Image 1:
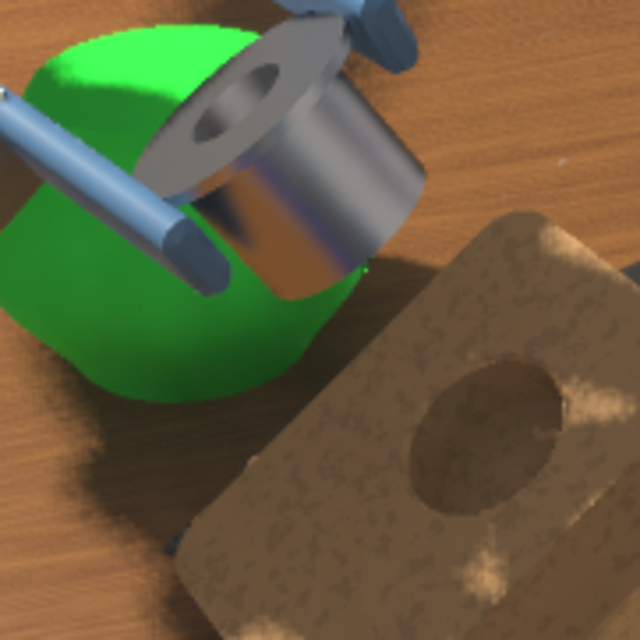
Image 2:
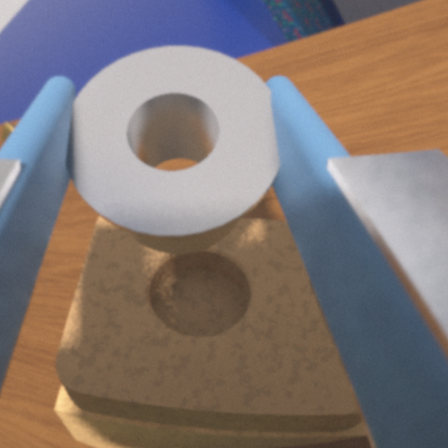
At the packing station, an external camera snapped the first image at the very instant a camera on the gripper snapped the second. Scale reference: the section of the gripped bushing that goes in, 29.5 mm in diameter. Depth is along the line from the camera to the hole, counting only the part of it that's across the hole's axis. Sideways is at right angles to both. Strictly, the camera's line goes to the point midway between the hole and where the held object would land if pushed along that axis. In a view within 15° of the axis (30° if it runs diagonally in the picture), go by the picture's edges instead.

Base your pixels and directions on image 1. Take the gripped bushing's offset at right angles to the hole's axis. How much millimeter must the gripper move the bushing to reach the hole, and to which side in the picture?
7.1 mm to the left

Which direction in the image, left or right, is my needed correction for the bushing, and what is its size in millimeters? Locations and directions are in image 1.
Left, 7.1 mm

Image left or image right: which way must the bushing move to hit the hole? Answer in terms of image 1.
Image left

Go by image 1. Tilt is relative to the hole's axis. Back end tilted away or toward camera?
away

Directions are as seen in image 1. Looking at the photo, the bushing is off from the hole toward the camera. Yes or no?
No

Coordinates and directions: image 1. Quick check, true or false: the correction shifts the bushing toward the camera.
True

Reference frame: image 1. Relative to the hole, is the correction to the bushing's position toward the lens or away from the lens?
Toward the lens
